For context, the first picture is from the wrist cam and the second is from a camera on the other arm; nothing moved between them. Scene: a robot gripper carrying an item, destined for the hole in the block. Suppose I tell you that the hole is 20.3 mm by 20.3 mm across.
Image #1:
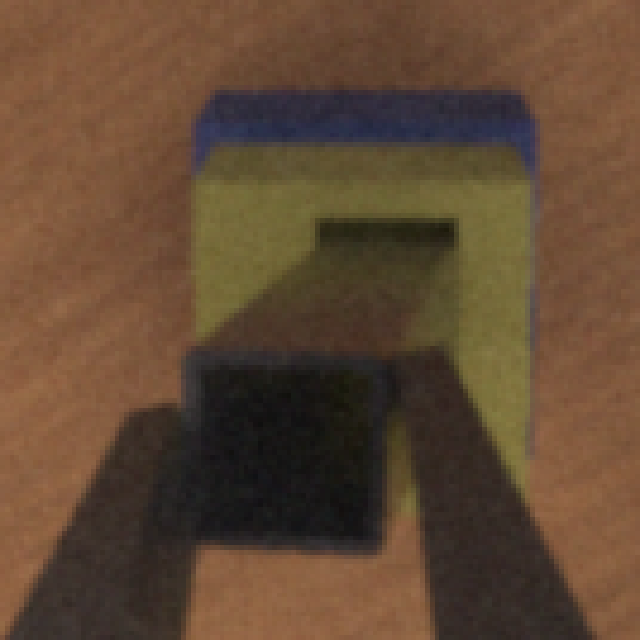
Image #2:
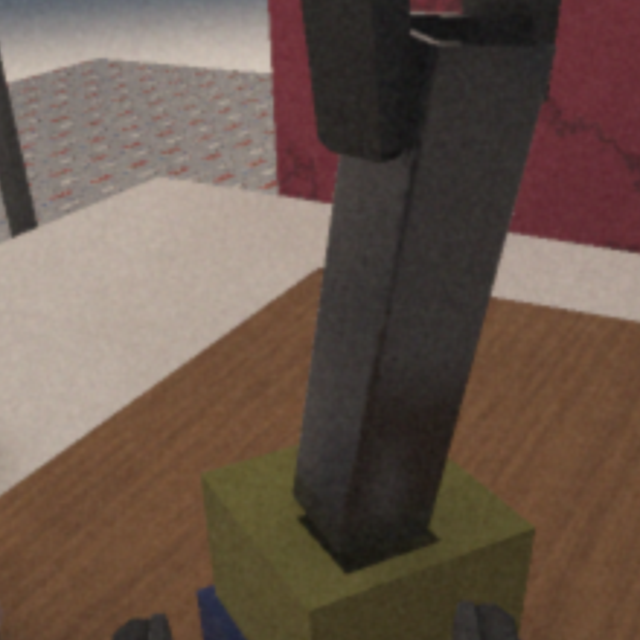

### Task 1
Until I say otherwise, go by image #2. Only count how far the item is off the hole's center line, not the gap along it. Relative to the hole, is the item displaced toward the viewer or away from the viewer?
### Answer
Away from the viewer
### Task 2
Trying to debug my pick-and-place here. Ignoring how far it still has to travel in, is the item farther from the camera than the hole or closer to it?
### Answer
Farther
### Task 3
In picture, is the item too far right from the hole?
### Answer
No
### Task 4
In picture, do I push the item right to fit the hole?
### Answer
Yes
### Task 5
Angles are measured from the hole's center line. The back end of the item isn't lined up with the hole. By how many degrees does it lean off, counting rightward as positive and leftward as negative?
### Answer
+9°
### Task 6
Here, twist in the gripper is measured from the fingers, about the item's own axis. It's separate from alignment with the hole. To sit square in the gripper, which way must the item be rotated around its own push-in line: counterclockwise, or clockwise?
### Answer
It must be rotated counterclockwise, by 13 degrees.
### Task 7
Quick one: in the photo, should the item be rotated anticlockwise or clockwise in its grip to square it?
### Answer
It should be rotated anticlockwise in its grip.
